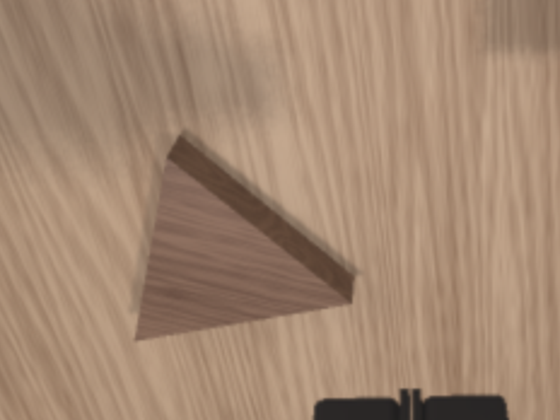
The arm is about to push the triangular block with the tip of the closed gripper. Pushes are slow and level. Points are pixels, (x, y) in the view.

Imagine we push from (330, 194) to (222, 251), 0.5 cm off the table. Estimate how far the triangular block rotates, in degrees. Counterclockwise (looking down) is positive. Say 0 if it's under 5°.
0
